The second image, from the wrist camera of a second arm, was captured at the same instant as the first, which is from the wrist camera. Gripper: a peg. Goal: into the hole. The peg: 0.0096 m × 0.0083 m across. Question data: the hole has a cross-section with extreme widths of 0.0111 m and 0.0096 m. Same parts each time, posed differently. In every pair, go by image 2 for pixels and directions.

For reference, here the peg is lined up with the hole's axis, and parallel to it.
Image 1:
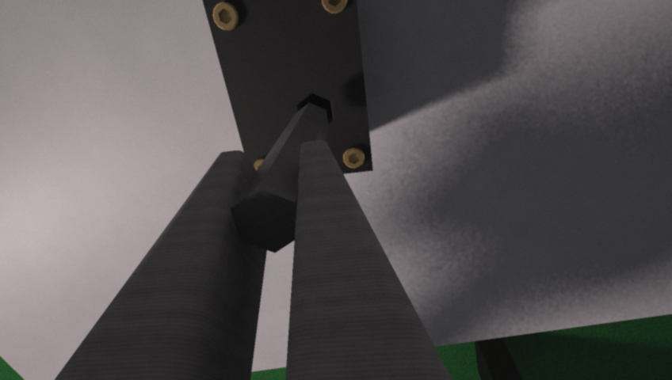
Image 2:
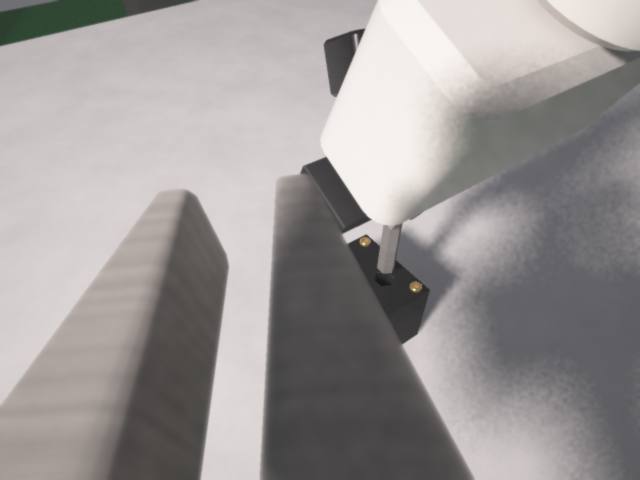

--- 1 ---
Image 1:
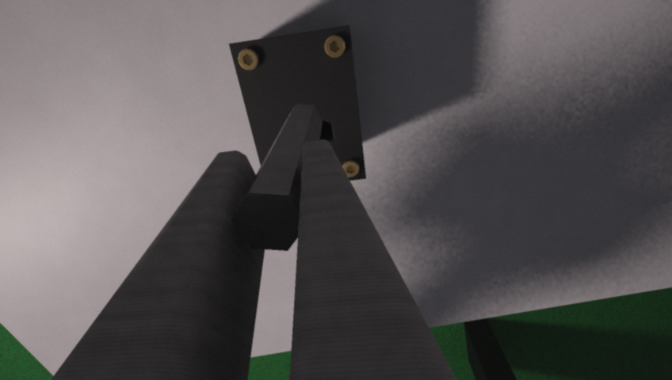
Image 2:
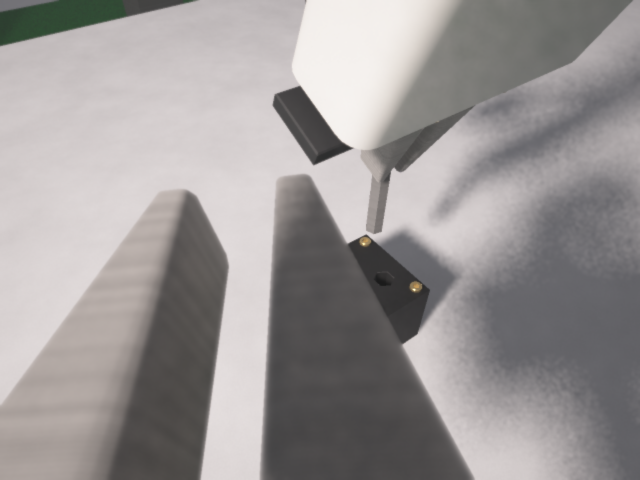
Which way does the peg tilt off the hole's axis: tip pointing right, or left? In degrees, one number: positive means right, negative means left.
-0.6
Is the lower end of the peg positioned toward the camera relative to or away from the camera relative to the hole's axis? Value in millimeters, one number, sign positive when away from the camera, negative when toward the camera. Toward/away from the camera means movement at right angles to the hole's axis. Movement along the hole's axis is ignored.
8.4
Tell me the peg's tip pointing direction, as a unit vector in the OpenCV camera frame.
[-0.02, 0.72, 0.69]

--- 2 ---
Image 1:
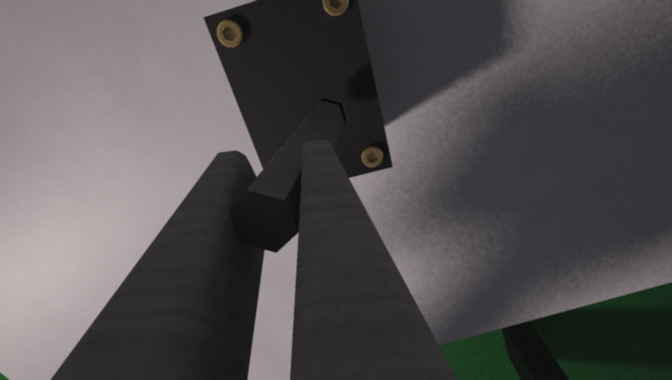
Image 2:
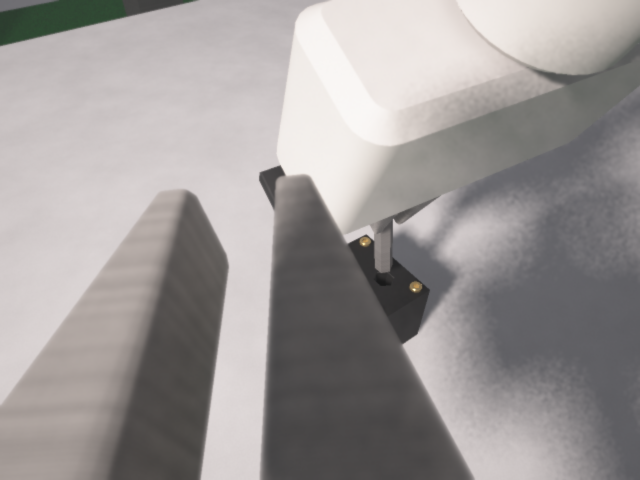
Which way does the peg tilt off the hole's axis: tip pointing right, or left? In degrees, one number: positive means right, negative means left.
5.6
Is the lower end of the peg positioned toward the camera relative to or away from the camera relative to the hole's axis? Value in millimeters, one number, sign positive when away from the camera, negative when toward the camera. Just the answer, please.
1.2
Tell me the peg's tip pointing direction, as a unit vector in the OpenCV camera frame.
[0.11, 0.66, 0.74]

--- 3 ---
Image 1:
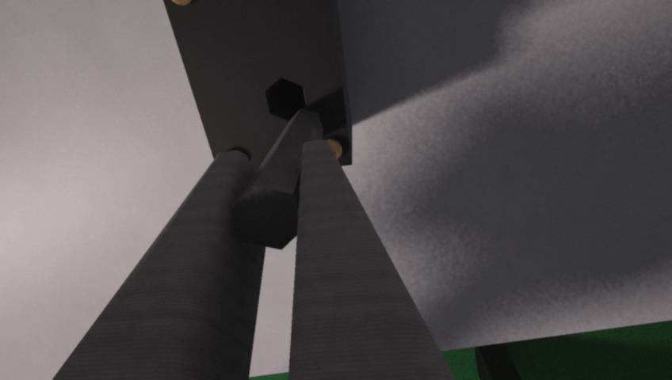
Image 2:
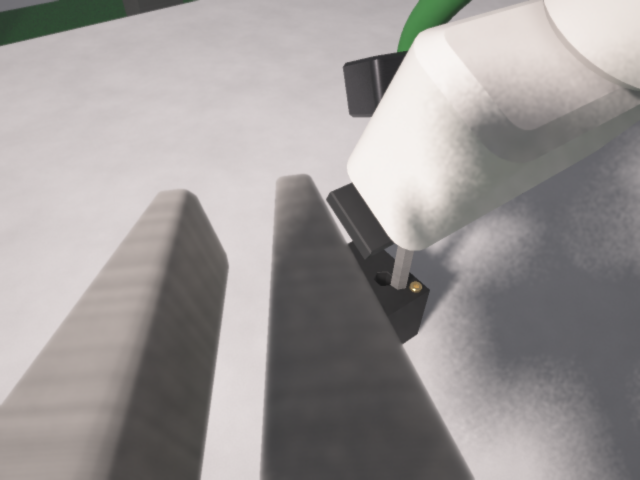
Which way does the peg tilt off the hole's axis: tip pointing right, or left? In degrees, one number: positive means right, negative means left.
-0.1
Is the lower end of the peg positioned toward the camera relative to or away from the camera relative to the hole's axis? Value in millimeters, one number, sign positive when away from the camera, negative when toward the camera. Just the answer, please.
-1.7
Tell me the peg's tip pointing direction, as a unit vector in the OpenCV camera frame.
[-0.02, 0.75, 0.66]

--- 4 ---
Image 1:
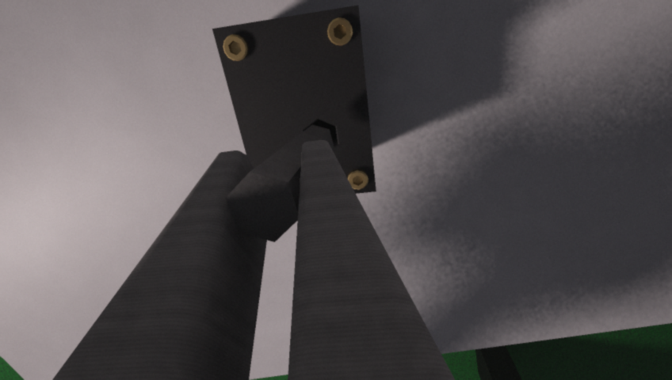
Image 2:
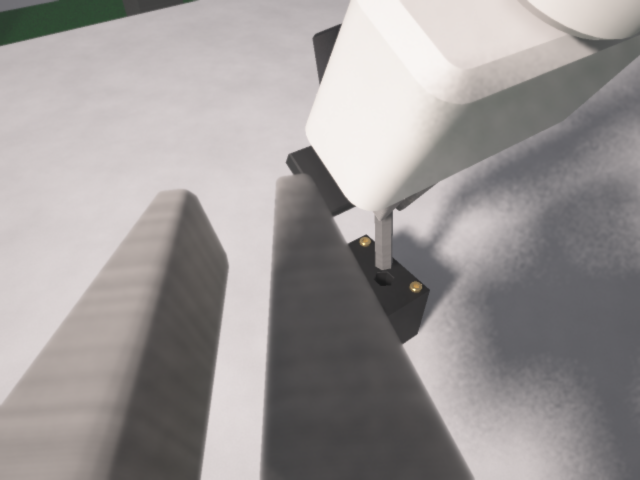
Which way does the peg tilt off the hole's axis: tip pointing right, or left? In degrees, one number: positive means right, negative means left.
6.8
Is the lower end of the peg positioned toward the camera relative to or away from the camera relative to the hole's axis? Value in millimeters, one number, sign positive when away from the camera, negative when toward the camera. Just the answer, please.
1.2
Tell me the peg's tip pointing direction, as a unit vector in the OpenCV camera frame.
[0.09, 0.79, 0.61]
